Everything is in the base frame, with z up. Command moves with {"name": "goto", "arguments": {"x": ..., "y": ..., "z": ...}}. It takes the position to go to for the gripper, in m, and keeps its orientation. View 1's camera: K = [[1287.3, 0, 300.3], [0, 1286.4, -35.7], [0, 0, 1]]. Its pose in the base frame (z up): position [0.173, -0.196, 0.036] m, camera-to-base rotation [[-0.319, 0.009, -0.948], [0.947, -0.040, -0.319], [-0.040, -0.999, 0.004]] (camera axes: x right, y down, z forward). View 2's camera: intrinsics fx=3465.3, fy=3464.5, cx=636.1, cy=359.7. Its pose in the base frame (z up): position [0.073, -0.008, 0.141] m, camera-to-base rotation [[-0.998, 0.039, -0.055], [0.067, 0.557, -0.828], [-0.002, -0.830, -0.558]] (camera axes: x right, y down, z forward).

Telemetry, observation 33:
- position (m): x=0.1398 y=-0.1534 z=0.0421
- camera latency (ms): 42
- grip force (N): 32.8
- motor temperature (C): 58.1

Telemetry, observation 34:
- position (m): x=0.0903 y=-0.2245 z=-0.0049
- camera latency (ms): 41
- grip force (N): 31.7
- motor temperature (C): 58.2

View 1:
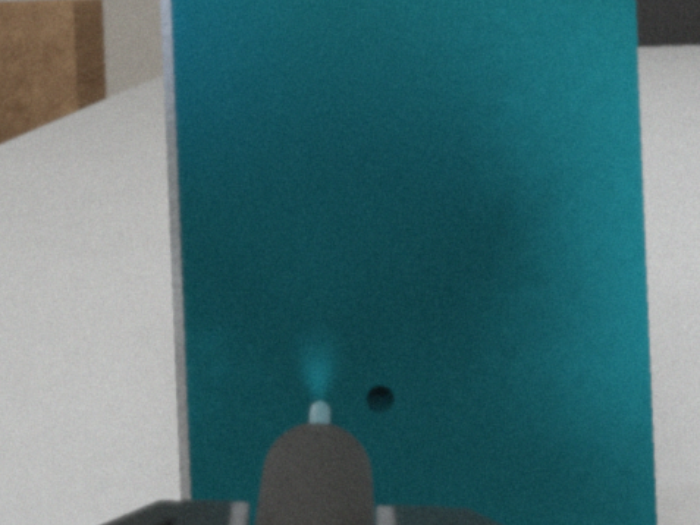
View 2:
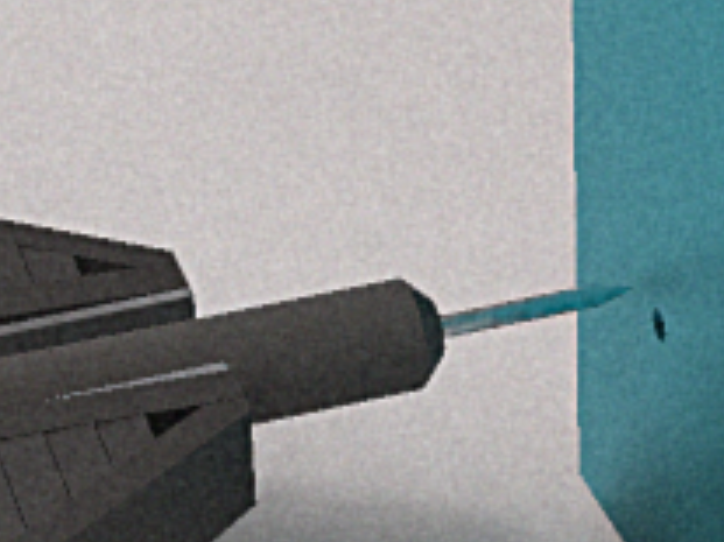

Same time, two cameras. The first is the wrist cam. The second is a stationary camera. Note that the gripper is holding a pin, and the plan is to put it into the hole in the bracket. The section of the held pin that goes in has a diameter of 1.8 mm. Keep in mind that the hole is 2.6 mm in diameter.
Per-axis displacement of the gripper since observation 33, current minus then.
x=-0.0495 y=-0.0711 z=-0.0470
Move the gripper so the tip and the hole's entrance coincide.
{"name": "goto", "arguments": {"x": 0.0885, "y": -0.2192, "z": -0.0049}}
